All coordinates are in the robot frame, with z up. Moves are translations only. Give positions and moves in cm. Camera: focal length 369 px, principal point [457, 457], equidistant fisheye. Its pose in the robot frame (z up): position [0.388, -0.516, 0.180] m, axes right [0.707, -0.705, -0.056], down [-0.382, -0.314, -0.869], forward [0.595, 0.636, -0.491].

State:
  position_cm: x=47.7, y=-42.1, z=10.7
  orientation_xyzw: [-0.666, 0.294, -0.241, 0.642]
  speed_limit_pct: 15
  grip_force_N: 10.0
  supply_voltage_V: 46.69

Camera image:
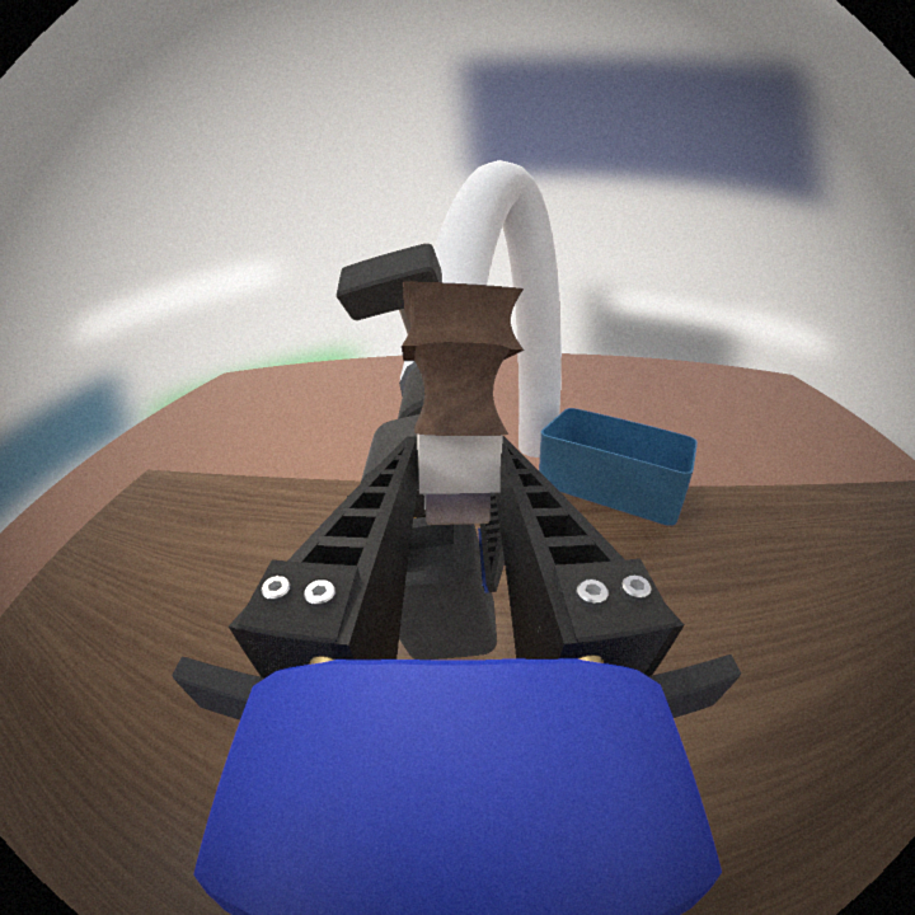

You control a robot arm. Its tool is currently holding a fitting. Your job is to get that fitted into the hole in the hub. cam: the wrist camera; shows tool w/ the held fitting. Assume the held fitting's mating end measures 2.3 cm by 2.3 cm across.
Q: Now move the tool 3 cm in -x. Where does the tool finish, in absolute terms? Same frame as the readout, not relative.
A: x=44.7, y=-42.1, z=10.7

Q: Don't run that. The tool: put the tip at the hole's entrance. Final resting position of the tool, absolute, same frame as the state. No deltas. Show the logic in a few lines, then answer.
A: Now at x=47.7, y=-42.1, z=10.7
Move by x=-1.4, y=0.6, z=-1.1
x: 47.7 - 1.4 = 46.3
y: -42.1 + 0.6 = -41.5
z: 10.7 - 1.1 = 9.6
=> x=46.3, y=-41.5, z=9.6
